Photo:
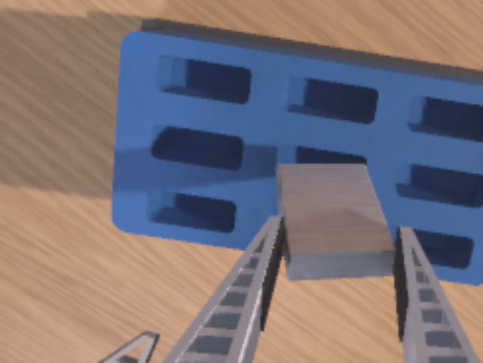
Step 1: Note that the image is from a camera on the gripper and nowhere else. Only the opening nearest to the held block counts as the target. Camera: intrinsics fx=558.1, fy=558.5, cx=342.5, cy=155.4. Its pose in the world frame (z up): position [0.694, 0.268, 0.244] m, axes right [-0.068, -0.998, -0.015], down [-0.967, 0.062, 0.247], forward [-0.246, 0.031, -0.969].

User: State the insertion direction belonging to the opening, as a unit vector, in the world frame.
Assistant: [0.00, 0.00, -1.00]

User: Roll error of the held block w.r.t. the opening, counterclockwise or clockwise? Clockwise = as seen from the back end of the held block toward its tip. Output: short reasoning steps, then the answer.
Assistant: Across its tip, its midline runs from (277, 174) to (361, 174)
Matched to the opening, that would run from (278, 172) to (360, 176)
So it's rolled about 5° counterclockwise
Answer: Counterclockwise

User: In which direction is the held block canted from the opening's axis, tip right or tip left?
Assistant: Left

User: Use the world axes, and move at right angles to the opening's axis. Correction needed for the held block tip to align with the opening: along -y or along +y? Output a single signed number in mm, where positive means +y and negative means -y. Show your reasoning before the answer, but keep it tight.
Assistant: Move right ≈ -0.7 mm, along [-0.26, -0.96, 0.00]
Move farther from the camera ≈ 1.9 mm, along [-0.96, 0.26, 0.00]
y: -0.7 × -0.96 + 1.9 × 0.26 = 1.2 mm
Answer: 1.2

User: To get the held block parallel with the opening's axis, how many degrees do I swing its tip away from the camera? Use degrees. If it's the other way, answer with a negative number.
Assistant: 15

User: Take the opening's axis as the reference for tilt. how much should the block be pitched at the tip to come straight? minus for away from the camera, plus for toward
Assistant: -15°
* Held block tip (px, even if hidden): (320, 174)
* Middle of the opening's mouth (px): (319, 166)
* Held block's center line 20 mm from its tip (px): (328, 207)

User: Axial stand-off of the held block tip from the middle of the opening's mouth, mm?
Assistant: Hard to tell at this size: probably 6 to 29 mm. A closer look would settle it.
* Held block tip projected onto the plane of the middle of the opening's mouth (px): (322, 162)
